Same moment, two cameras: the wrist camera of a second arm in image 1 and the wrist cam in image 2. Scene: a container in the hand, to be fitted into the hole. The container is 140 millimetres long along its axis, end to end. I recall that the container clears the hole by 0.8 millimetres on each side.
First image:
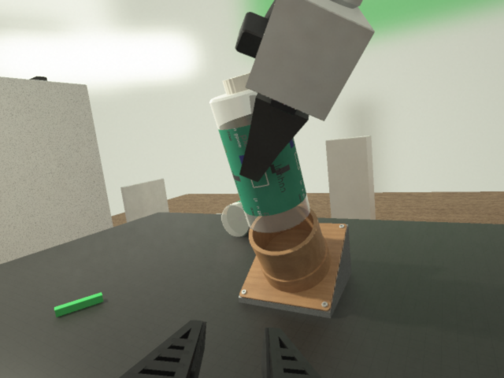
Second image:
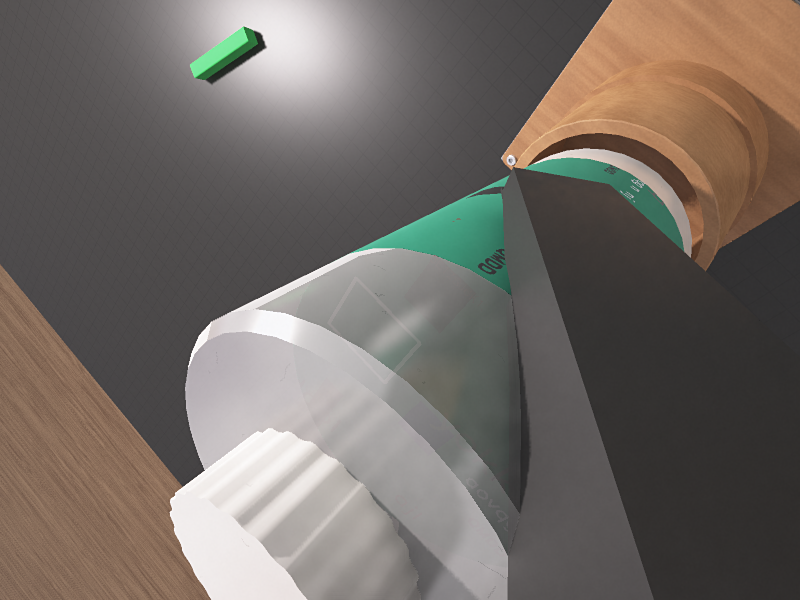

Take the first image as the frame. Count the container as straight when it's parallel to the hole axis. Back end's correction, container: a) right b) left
b
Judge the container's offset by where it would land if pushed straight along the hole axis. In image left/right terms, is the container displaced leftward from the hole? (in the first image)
No
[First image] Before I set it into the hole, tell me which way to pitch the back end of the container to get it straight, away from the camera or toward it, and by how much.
Toward the camera by 14°
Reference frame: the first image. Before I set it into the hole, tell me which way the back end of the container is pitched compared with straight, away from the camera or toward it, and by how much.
Away from the camera by 14°
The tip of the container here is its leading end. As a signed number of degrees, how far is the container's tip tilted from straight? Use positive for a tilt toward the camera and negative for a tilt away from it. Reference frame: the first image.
+14°
